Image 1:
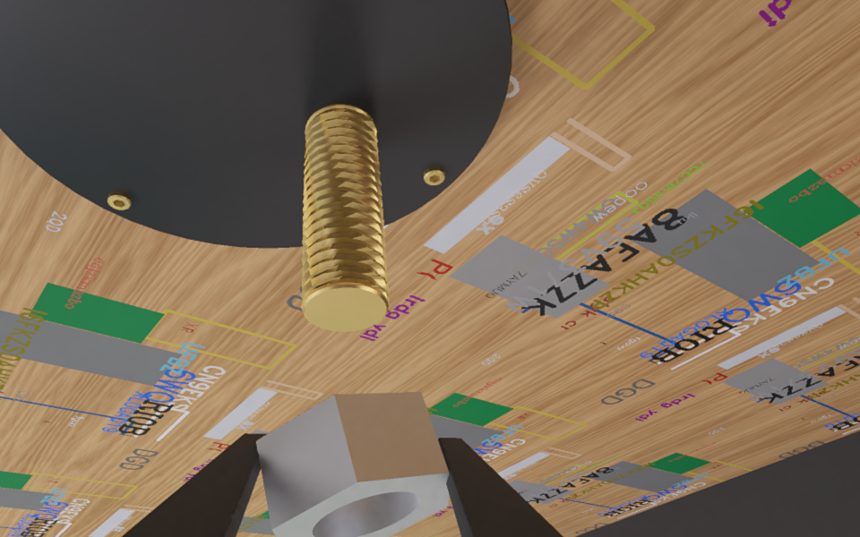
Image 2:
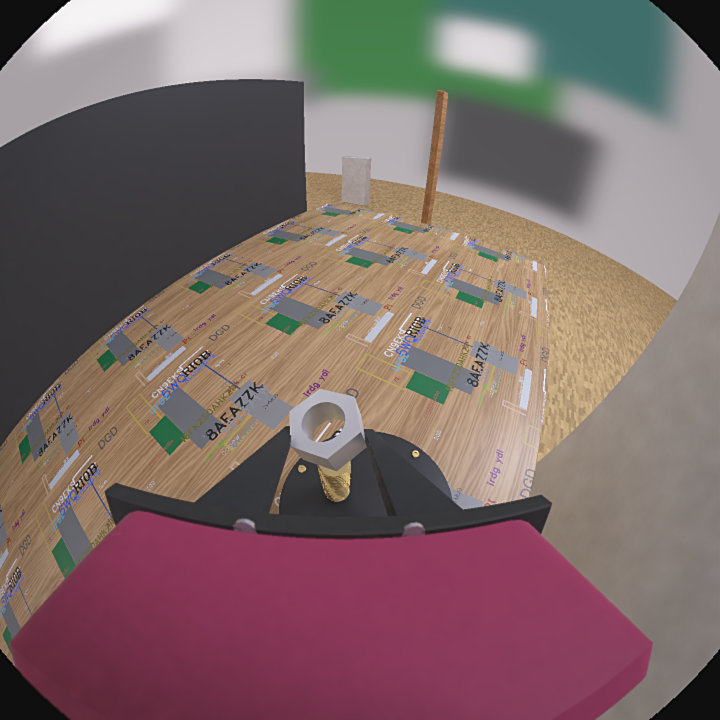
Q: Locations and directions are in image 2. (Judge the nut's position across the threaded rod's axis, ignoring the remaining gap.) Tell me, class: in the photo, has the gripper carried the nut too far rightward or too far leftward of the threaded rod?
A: It has carried it too far rightward.
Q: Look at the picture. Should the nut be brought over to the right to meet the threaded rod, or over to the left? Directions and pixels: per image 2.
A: left
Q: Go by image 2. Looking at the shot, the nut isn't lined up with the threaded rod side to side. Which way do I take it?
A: Left
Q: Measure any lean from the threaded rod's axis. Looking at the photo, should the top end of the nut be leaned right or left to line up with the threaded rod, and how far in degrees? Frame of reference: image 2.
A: Right, 12°
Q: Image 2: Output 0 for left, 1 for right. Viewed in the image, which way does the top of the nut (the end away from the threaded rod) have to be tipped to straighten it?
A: 1
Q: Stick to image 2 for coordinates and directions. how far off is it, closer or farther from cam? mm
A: farther, 0.6 mm
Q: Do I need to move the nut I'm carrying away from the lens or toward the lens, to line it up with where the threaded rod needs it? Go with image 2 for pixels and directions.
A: I need to move it toward the lens.
